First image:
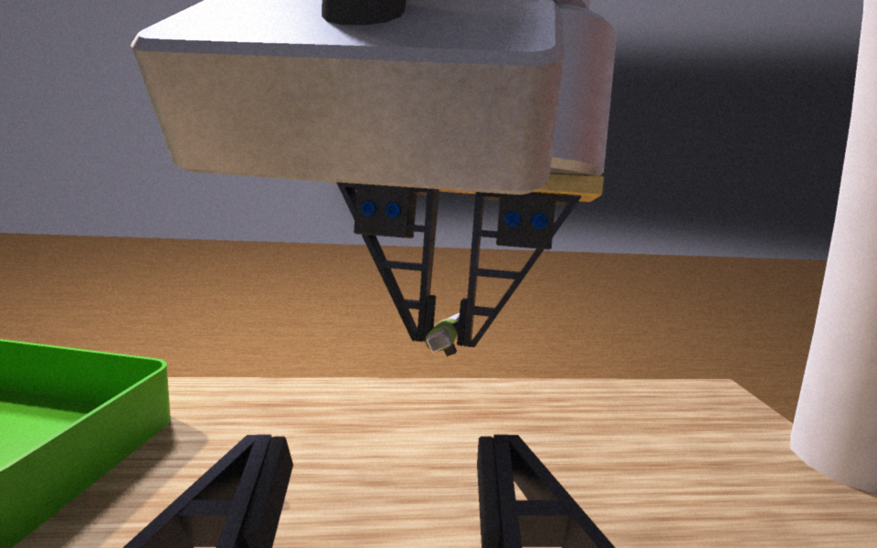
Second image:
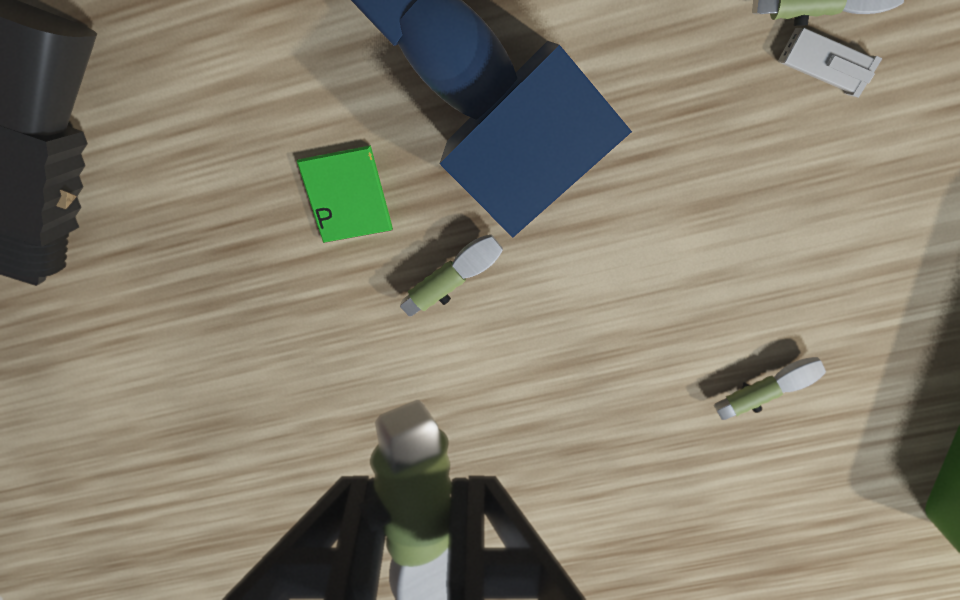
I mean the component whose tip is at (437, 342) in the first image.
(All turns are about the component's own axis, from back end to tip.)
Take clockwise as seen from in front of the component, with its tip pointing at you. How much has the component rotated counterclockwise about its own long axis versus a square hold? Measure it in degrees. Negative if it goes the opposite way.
30

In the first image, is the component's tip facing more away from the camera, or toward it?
Toward

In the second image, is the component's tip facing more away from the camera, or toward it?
Toward

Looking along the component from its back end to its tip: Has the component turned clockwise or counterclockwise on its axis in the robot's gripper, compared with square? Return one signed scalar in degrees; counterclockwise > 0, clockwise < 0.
-30
